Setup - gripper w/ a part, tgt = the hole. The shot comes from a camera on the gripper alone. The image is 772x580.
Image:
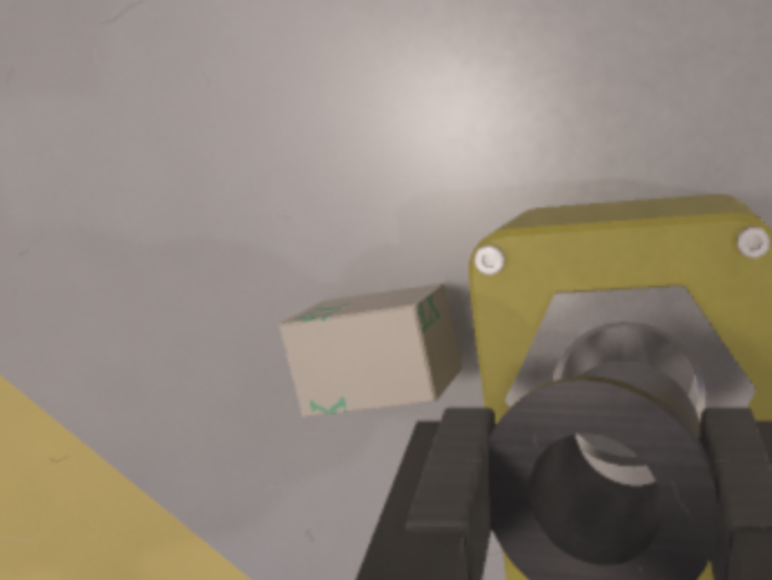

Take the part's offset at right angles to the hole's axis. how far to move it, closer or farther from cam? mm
closer, 2.1 mm

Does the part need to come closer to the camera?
Yes.

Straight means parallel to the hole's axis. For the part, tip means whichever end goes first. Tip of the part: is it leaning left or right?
Right.

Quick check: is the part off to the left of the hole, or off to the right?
It's off to the right.

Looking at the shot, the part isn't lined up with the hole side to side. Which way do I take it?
Left

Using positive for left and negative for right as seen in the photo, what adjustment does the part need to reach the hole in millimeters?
+0.9 mm
